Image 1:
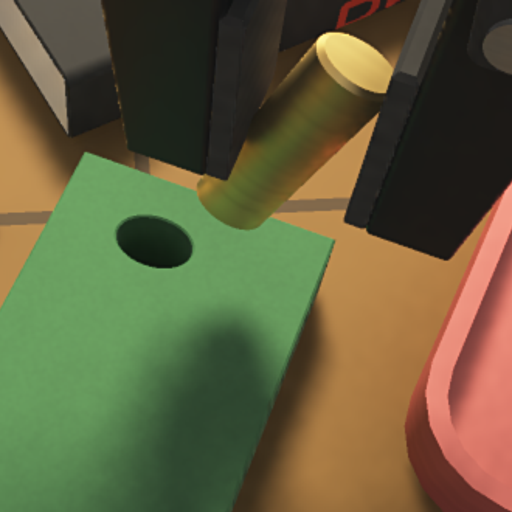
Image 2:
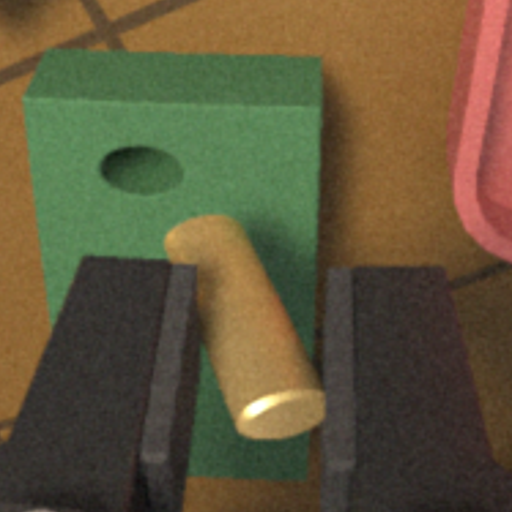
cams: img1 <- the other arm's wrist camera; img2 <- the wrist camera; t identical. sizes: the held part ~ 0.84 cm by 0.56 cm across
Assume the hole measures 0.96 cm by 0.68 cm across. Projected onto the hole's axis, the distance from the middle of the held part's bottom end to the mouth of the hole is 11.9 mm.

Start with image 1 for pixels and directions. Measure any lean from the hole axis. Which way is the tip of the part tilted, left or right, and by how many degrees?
Left, 19 degrees
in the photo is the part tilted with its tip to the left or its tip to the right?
left
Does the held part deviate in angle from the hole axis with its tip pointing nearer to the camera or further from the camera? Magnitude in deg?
Further, 6 deg
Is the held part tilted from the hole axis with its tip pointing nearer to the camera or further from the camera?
Further
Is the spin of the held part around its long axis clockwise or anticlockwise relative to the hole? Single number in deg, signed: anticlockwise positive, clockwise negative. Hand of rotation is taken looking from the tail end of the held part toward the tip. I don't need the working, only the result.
0
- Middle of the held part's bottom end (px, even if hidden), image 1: (228,204)
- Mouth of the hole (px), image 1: (154,241)
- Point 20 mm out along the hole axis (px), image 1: (160,135)
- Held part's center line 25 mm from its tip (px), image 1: (344,80)
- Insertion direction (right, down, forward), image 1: [-0.03, 0.43, 0.90]
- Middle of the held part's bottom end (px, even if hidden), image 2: (203,235)
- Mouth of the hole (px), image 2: (141,172)
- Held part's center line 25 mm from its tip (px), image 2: (277,397)
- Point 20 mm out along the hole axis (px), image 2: (111,281)
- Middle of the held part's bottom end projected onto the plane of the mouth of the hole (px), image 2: (213,172)
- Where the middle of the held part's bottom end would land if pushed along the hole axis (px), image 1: (219,262)
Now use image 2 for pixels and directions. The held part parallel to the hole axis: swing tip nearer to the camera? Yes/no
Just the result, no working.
Yes
